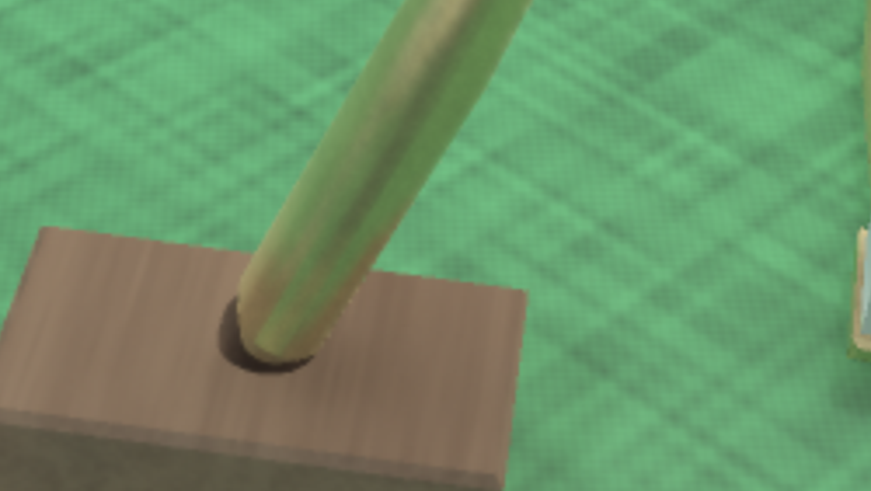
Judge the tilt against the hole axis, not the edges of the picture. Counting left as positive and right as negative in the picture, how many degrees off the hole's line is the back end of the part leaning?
-21°
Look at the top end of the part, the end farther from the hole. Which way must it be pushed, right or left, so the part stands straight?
Left
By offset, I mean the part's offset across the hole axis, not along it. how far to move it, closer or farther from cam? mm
farther, 4.4 mm
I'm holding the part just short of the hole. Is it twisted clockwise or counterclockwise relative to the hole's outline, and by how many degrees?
Counterclockwise, 9 degrees.
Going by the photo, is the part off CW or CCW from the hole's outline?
It's off 9° CCW.
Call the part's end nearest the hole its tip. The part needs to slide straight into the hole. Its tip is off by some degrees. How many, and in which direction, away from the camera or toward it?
4 degrees, away from the camera.
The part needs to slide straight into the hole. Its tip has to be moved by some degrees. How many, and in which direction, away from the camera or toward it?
4 degrees, toward the camera.
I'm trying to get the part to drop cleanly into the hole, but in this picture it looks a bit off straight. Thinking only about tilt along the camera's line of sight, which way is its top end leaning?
Toward the camera
